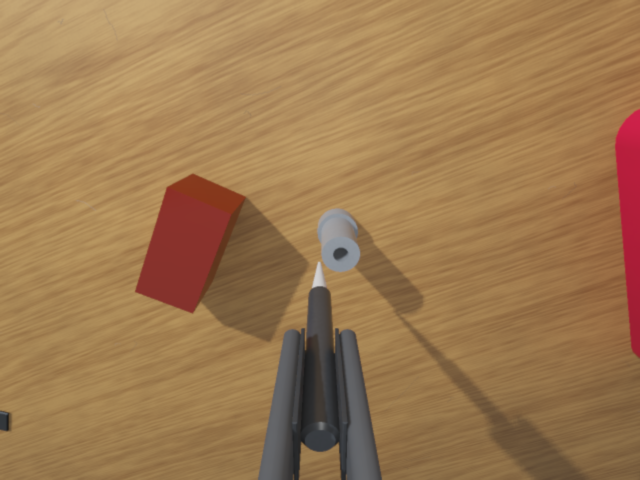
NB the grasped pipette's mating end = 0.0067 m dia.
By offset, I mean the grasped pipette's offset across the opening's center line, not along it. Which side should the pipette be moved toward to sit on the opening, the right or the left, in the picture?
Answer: right
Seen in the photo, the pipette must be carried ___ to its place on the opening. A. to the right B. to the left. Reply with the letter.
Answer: A
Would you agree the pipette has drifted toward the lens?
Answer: No
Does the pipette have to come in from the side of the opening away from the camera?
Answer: Yes
